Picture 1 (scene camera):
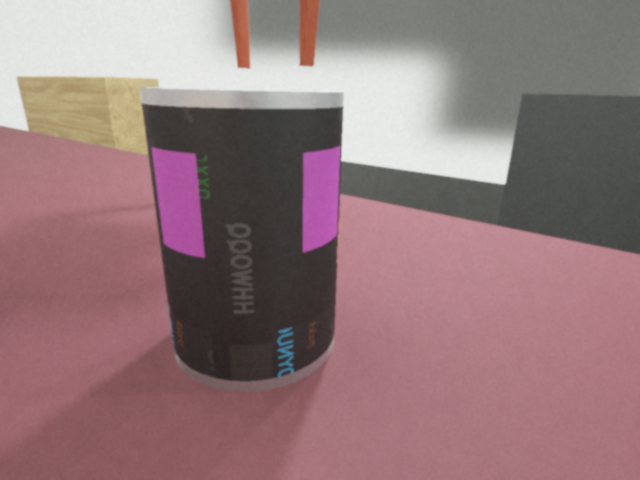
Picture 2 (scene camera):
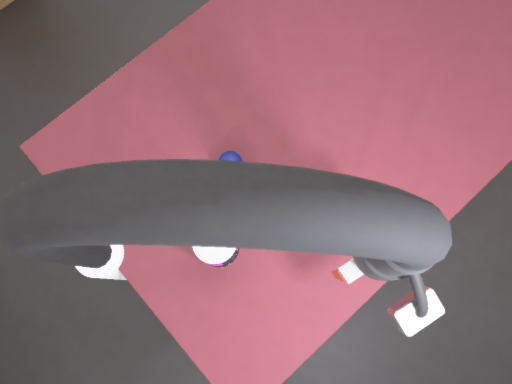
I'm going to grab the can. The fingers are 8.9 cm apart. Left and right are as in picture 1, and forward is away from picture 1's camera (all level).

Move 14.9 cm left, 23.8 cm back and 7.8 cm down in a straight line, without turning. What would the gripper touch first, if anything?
Nothing
